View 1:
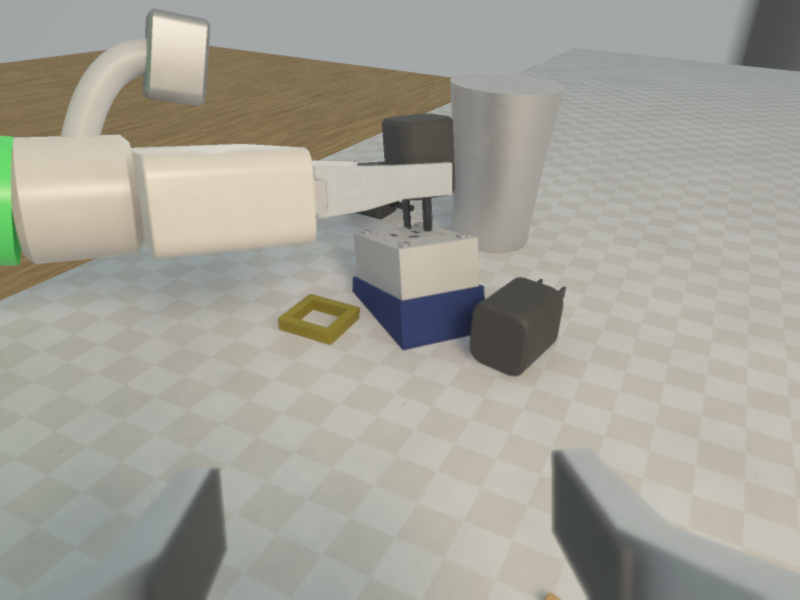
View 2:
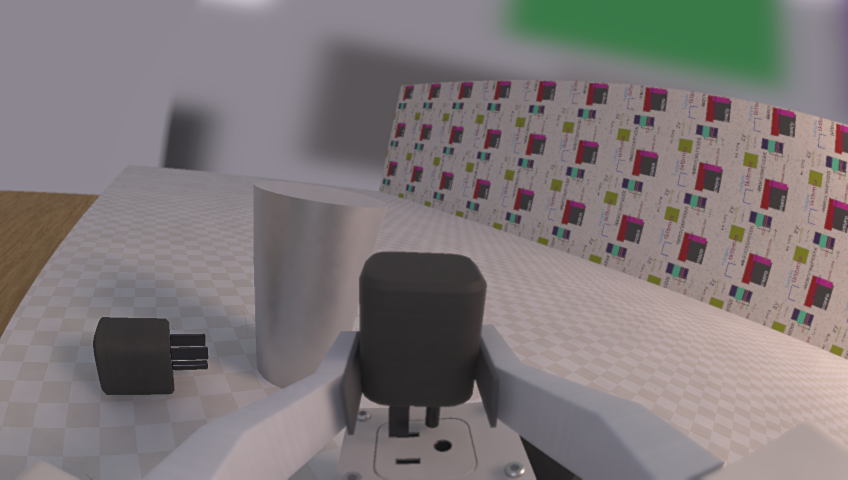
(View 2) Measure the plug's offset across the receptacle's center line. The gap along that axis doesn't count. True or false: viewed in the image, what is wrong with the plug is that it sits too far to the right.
False
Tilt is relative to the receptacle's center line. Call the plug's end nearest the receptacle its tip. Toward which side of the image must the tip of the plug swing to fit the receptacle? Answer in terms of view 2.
Right
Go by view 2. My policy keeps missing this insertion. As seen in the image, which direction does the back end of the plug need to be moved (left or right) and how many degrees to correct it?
Left, 5 degrees
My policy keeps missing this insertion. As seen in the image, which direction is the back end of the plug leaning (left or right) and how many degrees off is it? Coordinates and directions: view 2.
Right, 5 degrees
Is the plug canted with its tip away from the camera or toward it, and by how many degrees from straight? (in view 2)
Tip away from the camera, 3°
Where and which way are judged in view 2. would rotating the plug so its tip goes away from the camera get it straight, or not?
no
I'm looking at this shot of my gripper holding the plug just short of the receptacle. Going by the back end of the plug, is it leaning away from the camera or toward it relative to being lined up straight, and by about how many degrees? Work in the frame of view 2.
Toward the camera, 3°
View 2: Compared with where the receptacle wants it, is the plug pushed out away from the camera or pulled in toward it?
Pushed out
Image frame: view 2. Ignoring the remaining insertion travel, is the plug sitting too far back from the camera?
Yes.
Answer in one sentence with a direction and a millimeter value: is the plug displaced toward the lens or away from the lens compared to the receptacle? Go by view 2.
It is displaced 9.6 mm away from the lens.
